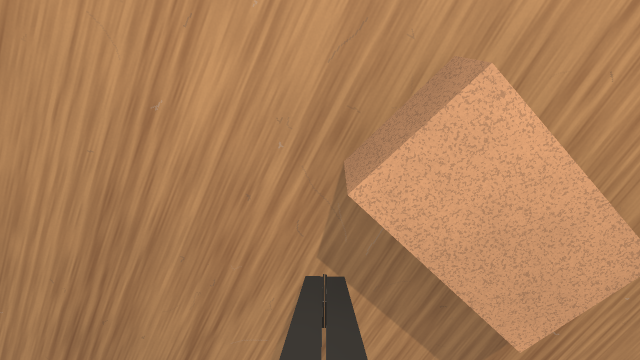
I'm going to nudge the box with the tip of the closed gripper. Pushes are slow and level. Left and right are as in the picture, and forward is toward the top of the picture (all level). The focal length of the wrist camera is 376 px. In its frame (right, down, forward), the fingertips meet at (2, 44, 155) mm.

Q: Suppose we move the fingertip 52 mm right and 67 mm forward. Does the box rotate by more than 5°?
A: Yes

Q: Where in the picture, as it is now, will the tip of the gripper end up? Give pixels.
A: (477, 126)

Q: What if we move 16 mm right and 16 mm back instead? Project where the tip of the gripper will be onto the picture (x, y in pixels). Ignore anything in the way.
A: (362, 317)

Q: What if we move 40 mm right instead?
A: (423, 288)
